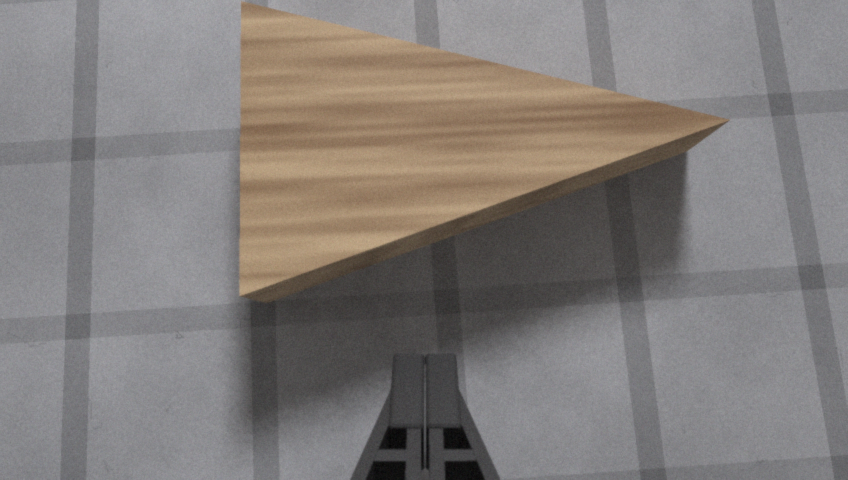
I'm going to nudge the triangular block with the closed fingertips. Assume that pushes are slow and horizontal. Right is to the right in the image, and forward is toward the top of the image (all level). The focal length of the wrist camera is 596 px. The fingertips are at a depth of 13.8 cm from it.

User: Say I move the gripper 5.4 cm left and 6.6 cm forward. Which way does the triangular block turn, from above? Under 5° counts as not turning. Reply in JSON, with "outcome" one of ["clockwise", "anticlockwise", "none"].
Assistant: {"outcome": "clockwise"}

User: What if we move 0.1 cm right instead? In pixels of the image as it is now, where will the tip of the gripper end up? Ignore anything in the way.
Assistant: (429, 374)
